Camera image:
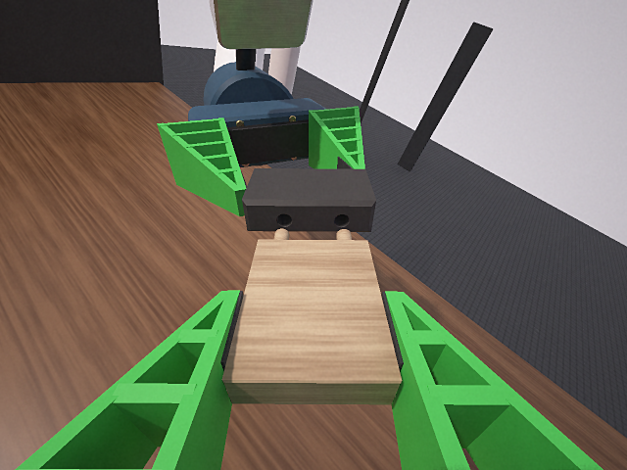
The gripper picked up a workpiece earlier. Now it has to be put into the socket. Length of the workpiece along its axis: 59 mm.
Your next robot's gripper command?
It's lined up and straight, so guide it straight in.

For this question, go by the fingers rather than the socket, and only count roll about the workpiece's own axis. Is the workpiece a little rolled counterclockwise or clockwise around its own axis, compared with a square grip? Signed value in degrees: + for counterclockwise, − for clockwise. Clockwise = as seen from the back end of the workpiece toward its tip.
0.0
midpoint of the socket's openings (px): (313, 220)
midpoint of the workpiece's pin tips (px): (312, 233)
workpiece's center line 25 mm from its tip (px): (312, 281)
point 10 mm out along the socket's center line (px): (312, 235)
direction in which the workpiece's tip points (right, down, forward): [0.00, -0.61, 0.79]
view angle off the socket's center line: 34.6 degrees
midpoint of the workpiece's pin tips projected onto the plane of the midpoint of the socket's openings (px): (313, 220)
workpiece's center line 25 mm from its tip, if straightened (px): (312, 281)
